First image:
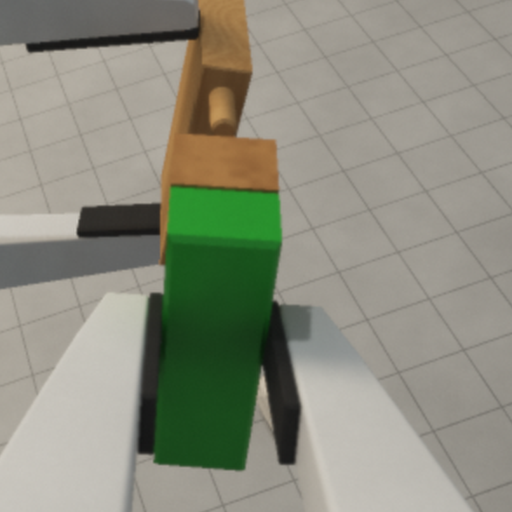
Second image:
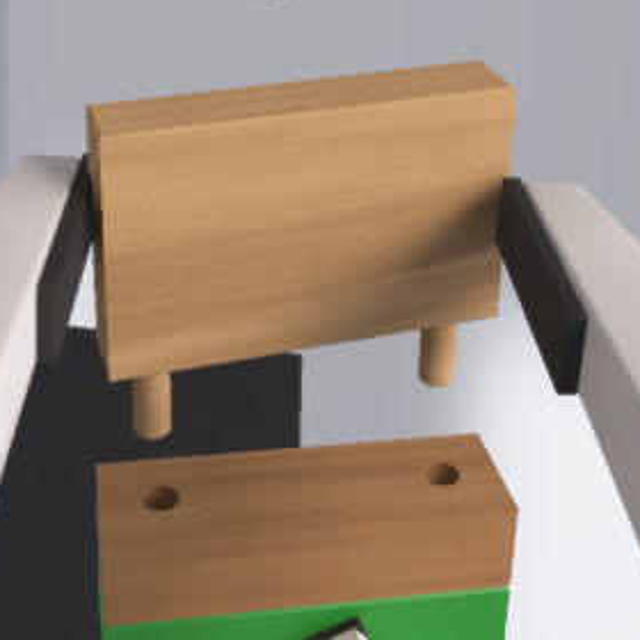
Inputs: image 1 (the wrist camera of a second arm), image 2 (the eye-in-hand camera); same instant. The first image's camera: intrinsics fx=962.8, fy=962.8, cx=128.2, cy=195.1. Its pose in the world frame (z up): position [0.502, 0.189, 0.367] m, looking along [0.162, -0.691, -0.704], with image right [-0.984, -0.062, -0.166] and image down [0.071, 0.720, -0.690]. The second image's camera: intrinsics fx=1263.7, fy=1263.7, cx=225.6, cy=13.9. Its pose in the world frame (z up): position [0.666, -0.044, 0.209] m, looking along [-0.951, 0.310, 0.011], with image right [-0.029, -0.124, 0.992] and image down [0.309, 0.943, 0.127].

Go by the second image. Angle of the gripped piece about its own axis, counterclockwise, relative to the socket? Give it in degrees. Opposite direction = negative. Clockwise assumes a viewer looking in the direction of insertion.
7
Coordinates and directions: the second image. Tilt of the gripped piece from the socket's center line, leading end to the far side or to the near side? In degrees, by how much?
3° to the far side
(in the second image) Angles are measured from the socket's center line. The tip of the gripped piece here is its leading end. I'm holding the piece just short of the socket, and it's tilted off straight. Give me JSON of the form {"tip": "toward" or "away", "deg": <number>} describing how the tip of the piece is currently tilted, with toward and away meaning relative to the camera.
{"tip": "away", "deg": 3}
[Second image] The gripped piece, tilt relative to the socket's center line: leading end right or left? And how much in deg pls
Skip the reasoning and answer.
1° right
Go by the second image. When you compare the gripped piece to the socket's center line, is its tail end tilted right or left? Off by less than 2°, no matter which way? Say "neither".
neither
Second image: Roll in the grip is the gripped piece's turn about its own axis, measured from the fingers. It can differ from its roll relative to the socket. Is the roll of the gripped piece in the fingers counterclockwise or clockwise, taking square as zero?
Counterclockwise
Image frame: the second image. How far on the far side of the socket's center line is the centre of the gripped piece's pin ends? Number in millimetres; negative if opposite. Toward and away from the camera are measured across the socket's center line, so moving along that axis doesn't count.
-2.1
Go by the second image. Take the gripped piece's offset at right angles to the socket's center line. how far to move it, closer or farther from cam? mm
farther, 2.1 mm
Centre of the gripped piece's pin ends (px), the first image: [204, 214]
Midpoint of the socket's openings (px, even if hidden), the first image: [212, 261]
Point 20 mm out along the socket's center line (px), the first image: [213, 192]
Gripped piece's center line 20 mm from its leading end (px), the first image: [201, 155]
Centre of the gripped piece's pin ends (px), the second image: [297, 404]
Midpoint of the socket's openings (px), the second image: [303, 485]
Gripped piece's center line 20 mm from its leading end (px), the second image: [300, 278]
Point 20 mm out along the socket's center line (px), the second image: [308, 363]
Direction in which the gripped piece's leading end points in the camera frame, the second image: [0.00, 0.94, 0.35]
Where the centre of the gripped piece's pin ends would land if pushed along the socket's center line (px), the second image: [294, 494]
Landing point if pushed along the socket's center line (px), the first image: [202, 266]
